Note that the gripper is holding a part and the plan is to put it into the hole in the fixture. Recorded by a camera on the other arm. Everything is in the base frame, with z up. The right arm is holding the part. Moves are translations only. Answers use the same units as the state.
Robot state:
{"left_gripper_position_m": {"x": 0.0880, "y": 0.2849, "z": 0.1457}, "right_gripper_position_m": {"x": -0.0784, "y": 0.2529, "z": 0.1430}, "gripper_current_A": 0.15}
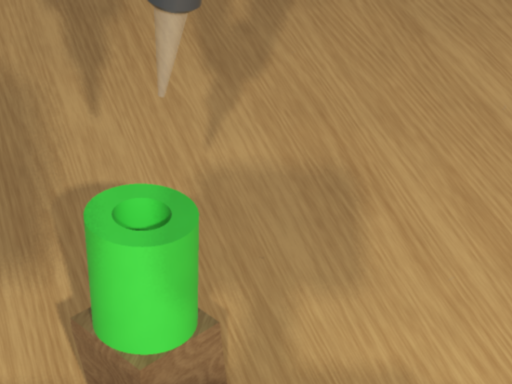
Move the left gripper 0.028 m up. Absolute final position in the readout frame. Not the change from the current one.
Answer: {"x": 0.0880, "y": 0.2849, "z": 0.1737}
